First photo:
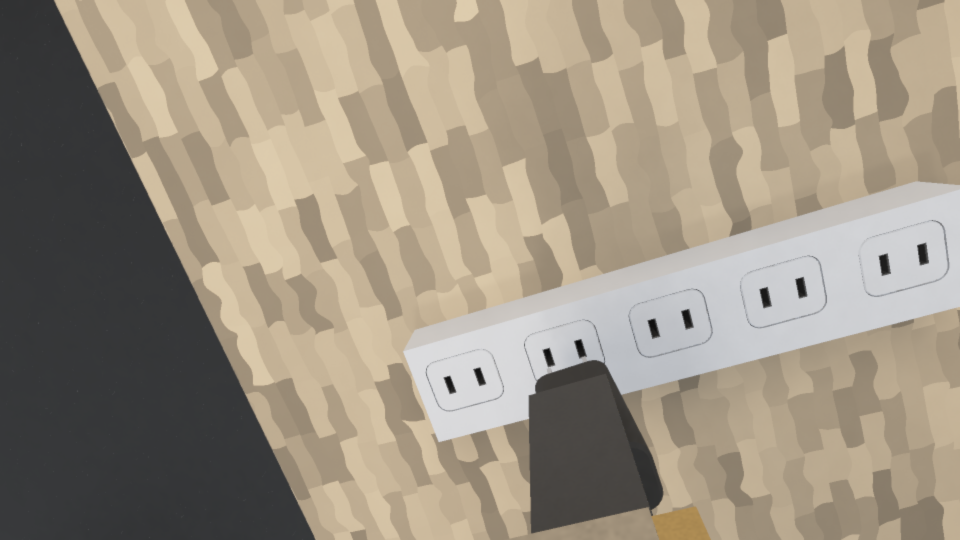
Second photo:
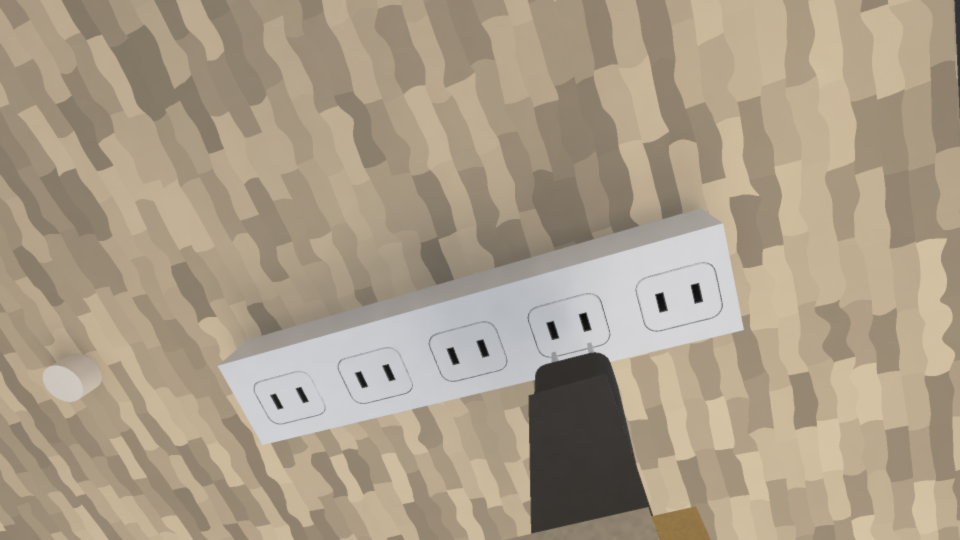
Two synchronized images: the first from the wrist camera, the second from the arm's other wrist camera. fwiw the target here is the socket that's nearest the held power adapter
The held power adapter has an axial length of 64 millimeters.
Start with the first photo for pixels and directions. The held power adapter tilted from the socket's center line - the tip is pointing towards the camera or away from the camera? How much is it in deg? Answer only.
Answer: 1° away
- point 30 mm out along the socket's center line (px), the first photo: (573, 390)
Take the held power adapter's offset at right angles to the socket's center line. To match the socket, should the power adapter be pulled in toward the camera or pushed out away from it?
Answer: Pushed out
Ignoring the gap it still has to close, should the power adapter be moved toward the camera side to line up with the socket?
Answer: No
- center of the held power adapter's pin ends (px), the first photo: (568, 370)
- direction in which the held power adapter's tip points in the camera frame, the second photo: [0.13, -0.35, 0.93]
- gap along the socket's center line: 18.5 mm
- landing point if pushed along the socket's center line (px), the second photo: (569, 330)
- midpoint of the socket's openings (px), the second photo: (568, 326)
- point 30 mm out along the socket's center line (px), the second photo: (575, 367)
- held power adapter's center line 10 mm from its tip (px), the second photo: (575, 370)
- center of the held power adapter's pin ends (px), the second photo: (573, 354)
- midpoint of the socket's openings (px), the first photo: (564, 353)
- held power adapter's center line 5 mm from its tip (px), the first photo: (570, 376)
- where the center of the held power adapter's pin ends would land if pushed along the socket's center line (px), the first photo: (563, 349)
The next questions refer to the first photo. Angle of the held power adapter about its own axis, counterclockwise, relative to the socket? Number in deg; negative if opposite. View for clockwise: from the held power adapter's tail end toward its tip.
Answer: 2
